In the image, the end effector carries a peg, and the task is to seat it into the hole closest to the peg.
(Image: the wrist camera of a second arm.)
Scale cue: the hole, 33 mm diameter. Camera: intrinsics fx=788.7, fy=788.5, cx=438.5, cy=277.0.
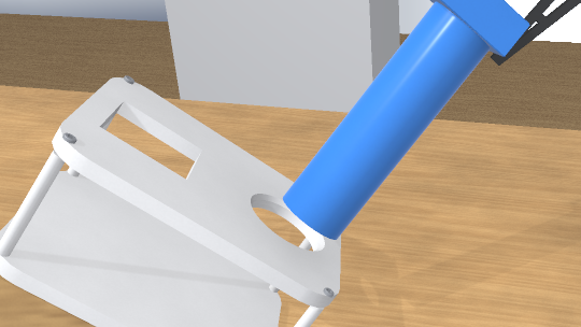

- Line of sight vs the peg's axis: 77°

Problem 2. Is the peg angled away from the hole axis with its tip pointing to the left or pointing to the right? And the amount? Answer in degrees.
Left, 2°

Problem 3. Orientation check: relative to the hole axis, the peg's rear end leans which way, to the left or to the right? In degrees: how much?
Right, 2°
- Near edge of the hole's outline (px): (279, 234)
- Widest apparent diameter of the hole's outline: 79 px
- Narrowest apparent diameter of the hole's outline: 29 px
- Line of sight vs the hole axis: 68°
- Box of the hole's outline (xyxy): [254, 196, 321, 248]
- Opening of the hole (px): (288, 222)
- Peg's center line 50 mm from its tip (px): (387, 121)
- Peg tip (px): (310, 217)

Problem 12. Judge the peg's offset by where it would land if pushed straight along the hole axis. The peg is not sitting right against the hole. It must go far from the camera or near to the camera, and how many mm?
Far from the camera, by 11.2 mm.

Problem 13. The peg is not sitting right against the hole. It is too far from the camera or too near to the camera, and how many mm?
Too near to the camera, by 11.2 mm.

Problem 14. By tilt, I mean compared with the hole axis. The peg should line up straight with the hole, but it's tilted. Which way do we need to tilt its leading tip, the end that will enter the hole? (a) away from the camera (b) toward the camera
a
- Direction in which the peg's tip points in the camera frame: [-0.64, 0.75, 0.18]
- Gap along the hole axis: 11.6 mm
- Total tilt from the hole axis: 8°
